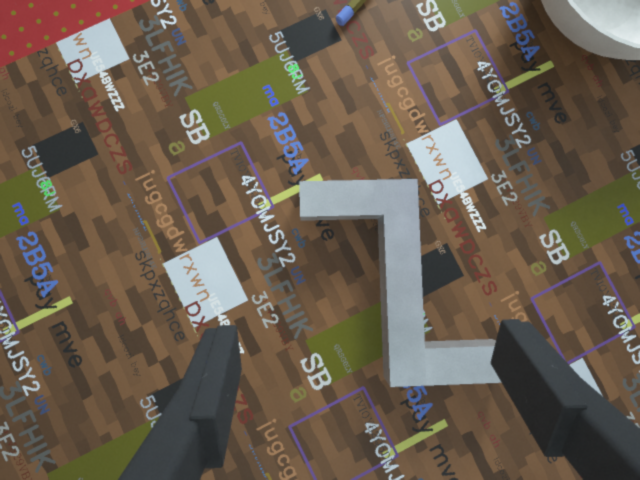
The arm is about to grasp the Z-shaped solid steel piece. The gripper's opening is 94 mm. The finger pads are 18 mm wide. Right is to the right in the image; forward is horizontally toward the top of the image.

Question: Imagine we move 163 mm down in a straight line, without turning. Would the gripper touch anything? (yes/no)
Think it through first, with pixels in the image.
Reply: Path of the gripper's tip: (368, 344) to (336, 302)
Height above the table: 162 mm to -1 mm
After 132 mm, a finger hits the Z-shaped solid steel piece at (412, 317).
Answer: yes
